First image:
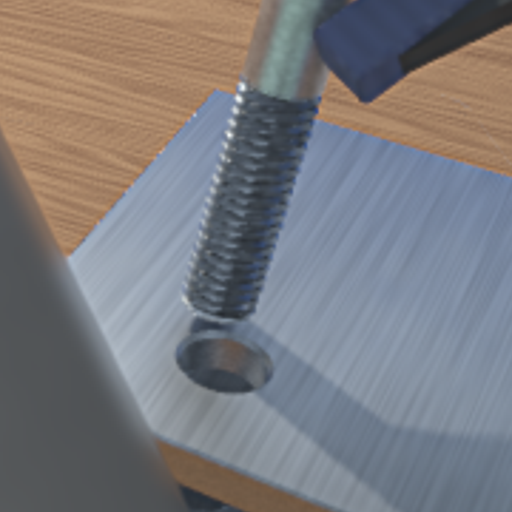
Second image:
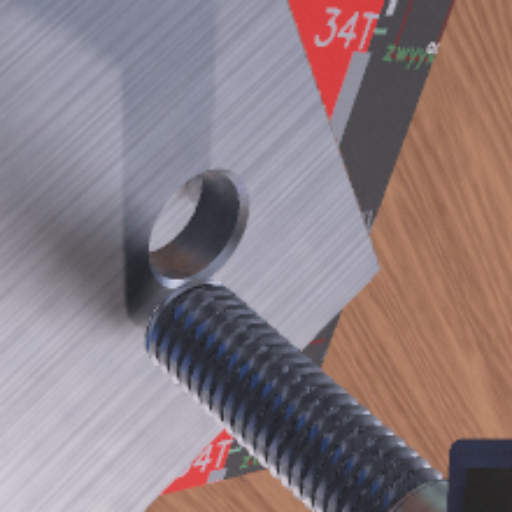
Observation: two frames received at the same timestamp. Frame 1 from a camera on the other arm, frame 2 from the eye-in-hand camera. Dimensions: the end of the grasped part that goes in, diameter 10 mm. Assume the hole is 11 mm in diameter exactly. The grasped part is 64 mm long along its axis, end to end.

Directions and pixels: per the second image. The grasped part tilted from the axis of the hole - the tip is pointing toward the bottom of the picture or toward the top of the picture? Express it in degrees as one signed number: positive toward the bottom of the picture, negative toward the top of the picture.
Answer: -5
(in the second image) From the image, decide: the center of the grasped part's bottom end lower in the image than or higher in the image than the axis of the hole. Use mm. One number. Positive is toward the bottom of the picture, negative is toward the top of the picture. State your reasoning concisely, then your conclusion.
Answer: Tip at (186, 321), hole at (200, 230)
Gap along the axis ≈ 3.2 mm
Pushed straight in, it lands at (163, 305)
Its miss has a component of 82.4 px toward the bottom of the picture
Scale that way ≈ 10.75 px/mm
Offset = 82.4 / 10.75 = 7.7 mm
So: 7.7
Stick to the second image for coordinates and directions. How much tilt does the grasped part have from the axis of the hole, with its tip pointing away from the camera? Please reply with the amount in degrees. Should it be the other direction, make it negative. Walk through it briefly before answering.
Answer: If it were straight, the grasped part would be seen about 54° from end-on
It's seen about 51° from end-on
Its rear end leans 54 - 51 = 3° nearer to the camera, so its tip points further from the camera
So: 3
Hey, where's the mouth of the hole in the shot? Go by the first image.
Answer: (224, 361)
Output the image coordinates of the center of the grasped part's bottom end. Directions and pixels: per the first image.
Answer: (217, 303)
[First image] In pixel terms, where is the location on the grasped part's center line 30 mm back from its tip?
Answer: (277, 97)
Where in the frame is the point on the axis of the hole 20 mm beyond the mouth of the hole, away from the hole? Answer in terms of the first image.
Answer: (253, 234)
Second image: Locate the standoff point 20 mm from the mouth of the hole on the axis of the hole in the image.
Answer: (356, 336)
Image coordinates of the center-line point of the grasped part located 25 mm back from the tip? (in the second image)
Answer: (358, 477)
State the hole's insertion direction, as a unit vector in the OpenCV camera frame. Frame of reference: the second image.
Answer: [-0.76, -0.54, 0.37]
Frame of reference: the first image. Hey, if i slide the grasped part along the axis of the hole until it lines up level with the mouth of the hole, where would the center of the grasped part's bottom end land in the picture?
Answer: (213, 322)
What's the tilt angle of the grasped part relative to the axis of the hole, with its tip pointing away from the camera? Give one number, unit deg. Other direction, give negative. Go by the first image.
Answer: -5
